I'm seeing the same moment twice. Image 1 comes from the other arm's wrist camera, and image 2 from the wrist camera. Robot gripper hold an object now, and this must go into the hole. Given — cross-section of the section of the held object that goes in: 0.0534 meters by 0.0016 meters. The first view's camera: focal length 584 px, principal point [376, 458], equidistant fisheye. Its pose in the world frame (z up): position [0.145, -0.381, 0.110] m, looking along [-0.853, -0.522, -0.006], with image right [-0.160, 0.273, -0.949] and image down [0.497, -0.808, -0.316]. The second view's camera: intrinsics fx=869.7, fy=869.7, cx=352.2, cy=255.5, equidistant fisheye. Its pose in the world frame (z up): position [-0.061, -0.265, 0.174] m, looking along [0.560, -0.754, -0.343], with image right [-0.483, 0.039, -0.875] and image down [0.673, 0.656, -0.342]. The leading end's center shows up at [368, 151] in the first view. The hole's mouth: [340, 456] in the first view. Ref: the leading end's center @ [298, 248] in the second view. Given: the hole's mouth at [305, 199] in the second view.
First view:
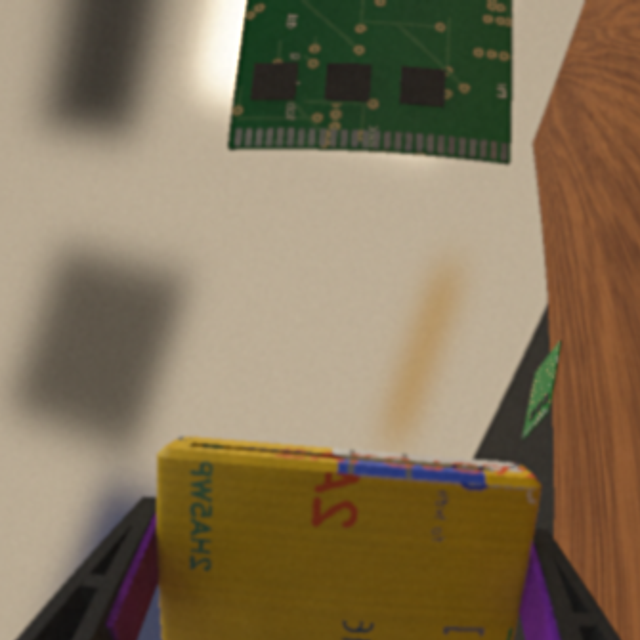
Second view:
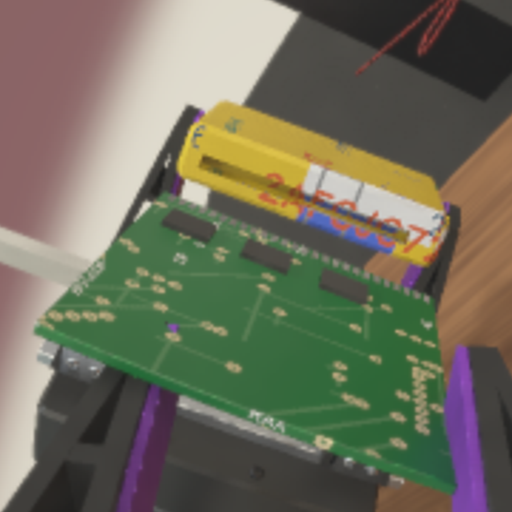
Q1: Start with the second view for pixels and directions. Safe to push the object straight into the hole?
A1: Not yet. Shift the object 2.0 mm to the left and 5.3 mm toward the bottom of the picture. Then slide it straight in.
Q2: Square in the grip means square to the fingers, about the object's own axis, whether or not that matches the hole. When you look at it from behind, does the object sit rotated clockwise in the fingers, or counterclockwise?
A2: clockwise
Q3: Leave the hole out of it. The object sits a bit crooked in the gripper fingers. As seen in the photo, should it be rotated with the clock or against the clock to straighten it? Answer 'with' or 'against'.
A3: against
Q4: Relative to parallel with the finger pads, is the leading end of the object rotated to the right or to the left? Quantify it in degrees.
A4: Right, 3°
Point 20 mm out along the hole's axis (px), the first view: [350, 344]
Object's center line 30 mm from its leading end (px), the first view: [378, 17]
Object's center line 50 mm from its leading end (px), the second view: [261, 362]
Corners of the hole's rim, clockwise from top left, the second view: [202, 153], [411, 231], [405, 245], [198, 167]
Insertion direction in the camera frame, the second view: [0.00, -0.31, 0.95]
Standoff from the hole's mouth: 57.0 mm
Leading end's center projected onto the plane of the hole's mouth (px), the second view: [312, 178]
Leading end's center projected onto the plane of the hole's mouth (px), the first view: [341, 450]
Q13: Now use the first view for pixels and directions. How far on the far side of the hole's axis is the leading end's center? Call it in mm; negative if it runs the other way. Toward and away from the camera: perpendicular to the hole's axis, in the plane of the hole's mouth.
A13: 5.7
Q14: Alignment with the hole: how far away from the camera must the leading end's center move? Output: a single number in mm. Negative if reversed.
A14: -5.7
